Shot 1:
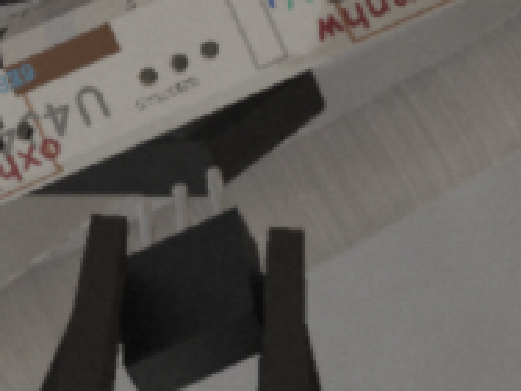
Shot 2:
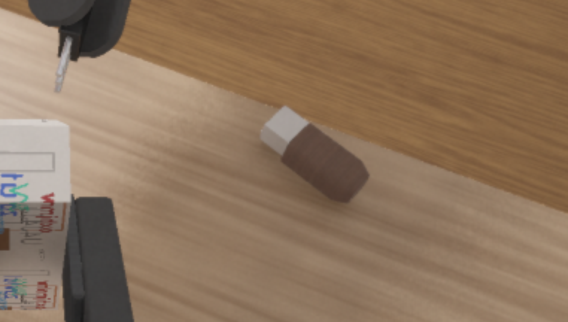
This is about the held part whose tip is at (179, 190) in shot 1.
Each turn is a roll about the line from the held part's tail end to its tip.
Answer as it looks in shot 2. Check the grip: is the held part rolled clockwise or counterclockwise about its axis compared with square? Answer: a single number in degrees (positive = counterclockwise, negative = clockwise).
-28

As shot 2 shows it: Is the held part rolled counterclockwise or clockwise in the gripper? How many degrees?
Clockwise, 28 degrees

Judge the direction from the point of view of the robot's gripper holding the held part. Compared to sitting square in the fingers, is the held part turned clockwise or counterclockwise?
Counterclockwise
